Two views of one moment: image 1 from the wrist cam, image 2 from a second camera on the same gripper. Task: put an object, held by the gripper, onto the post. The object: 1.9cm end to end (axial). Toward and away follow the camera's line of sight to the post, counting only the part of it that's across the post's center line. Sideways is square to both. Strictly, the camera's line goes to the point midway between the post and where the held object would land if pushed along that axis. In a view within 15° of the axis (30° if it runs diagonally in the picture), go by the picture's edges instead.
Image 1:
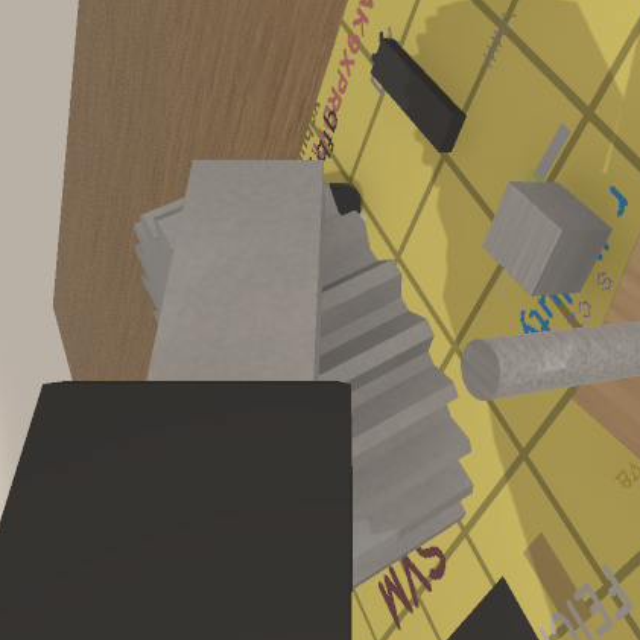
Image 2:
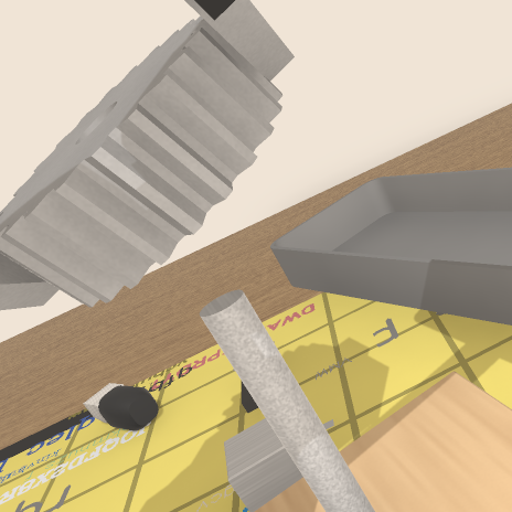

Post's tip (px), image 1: (479, 369)
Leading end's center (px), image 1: (347, 351)
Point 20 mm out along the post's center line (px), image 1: (373, 384)
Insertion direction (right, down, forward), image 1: [0.86, -0.09, 0.50]
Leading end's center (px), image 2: (180, 189)
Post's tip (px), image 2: (221, 302)
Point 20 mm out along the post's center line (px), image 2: (170, 221)
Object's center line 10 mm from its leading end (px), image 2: (138, 156)
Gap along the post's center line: 24.4 mm
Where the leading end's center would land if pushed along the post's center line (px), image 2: (240, 288)
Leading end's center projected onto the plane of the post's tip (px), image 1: (480, 336)
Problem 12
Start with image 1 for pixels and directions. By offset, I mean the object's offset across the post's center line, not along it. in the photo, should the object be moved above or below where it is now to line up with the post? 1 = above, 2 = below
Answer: 2
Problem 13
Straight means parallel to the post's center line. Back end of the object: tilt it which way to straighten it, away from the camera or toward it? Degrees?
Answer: Toward the camera, 9.0°
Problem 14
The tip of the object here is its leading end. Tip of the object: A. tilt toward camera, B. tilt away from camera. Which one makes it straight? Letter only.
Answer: B
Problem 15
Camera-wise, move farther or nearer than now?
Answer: Farther
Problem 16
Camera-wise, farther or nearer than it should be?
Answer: Nearer
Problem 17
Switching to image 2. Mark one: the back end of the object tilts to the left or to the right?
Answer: left
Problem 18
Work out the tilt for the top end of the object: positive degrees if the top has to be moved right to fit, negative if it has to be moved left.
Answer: +20.6°
